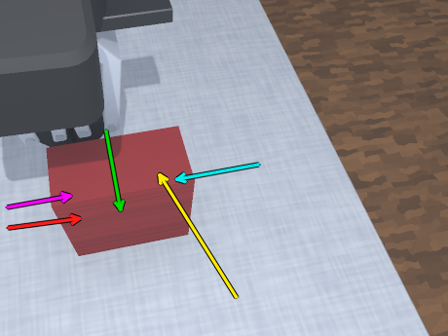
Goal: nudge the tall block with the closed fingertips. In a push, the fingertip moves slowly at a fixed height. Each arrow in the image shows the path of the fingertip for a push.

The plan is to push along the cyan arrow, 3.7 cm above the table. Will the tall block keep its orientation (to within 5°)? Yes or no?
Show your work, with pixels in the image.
The push goes from (258, 164) to (177, 179).
In the image, it goes mostly left.
The center of mass is at (124, 195). Projected to the push's height, it's at (123, 189).
The push's line passes through the center of mass.
Pushing left, through the center of mass, slides it with almost no turn.
Answer: Yes
